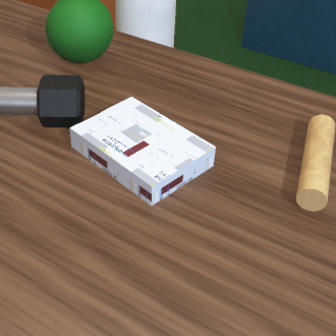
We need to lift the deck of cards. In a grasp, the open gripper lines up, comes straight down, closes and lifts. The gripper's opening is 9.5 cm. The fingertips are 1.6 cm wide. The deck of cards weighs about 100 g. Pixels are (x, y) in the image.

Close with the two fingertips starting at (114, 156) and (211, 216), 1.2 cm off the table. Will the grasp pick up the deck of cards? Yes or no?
No
